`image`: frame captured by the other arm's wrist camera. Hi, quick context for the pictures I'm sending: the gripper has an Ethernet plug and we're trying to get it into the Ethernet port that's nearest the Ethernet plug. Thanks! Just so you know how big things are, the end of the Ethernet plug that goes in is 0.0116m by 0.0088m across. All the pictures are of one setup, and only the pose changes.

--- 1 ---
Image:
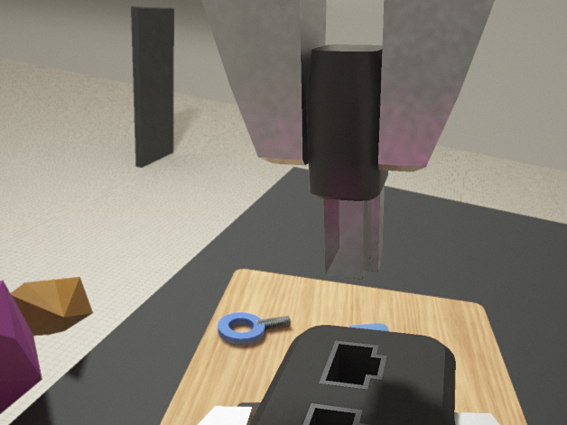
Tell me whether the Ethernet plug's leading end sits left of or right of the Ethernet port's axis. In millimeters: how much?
left, 0.1 mm
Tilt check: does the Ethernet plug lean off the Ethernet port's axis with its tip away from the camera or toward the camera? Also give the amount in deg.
0 degrees
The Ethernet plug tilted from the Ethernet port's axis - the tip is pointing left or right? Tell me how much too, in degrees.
0 degrees
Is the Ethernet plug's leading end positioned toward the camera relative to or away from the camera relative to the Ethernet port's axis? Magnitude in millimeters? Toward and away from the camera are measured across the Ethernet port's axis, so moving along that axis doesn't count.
0.0 mm
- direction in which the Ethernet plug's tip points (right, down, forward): [-0.01, 0.90, 0.43]

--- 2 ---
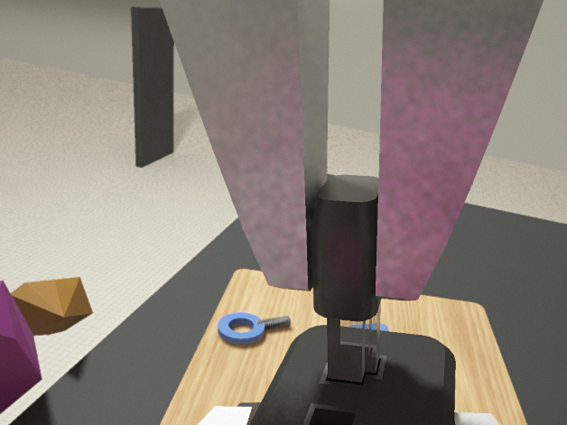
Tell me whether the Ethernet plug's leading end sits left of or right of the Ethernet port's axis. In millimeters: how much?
0.0 mm
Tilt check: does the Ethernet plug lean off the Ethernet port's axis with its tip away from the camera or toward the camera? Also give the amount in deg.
0 degrees
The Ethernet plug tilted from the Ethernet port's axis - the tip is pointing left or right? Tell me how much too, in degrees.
0 degrees
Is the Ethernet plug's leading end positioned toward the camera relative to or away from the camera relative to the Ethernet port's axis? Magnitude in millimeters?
0.0 mm
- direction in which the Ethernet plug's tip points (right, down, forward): [-0.01, 0.90, 0.43]

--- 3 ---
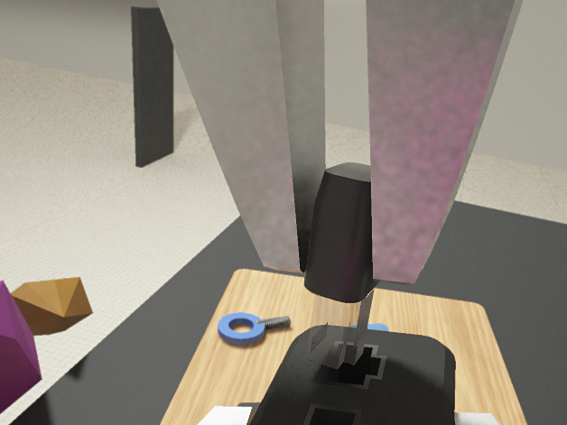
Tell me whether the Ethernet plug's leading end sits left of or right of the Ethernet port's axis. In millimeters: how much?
left, 3.5 mm
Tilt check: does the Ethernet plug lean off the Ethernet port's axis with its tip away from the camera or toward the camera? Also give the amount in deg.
toward, 5 degrees
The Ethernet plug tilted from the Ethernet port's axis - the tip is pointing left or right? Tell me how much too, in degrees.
left, 8 degrees
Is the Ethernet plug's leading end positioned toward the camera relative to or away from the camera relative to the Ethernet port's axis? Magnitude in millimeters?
away, 0.9 mm
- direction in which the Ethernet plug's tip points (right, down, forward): [-0.15, 0.93, 0.35]

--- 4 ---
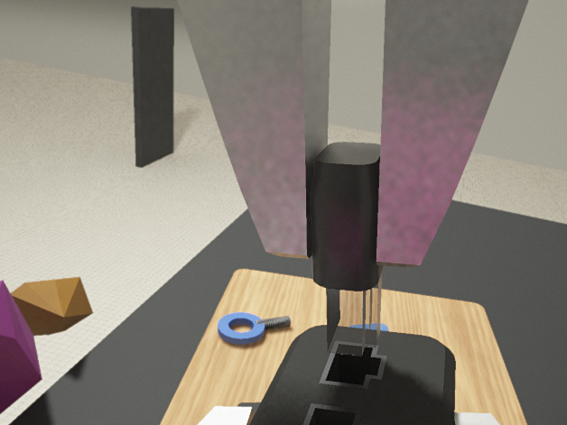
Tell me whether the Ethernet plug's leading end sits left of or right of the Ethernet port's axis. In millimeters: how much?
0.0 mm
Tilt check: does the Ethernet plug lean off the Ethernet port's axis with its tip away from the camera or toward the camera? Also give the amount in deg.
0 degrees
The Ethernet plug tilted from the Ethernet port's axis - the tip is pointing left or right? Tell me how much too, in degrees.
0 degrees
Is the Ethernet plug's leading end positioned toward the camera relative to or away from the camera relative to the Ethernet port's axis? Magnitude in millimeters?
0.0 mm
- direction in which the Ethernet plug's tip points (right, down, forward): [-0.01, 0.90, 0.43]

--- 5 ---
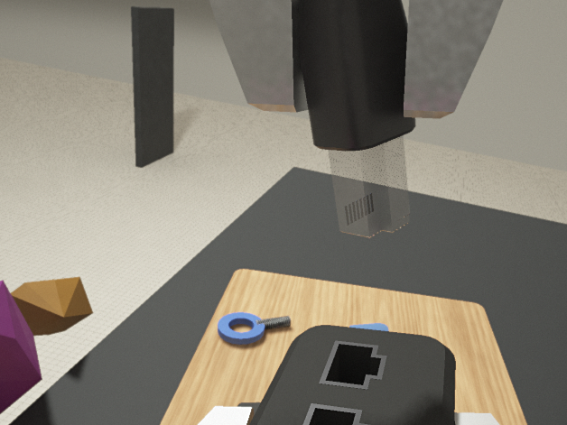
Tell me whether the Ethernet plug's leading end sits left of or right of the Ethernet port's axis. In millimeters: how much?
right, 4.4 mm
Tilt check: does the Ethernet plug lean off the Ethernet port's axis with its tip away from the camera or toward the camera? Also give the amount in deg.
toward, 1 degree
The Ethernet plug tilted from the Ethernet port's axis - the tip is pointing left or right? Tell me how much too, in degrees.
right, 7 degrees
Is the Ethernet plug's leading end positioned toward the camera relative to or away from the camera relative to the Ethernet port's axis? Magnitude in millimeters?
toward, 0.6 mm
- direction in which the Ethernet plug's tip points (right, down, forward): [0.12, 0.90, 0.41]

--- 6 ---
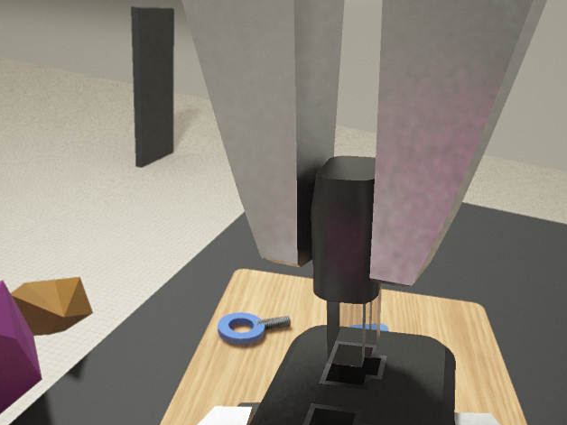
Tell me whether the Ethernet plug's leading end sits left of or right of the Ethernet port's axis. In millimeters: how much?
0.0 mm
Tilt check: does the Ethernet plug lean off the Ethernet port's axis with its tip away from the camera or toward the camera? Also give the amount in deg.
0 degrees
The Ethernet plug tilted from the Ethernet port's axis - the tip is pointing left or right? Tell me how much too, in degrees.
0 degrees
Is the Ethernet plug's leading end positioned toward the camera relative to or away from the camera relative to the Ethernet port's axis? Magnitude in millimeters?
0.0 mm
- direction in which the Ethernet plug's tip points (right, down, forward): [-0.01, 0.90, 0.43]
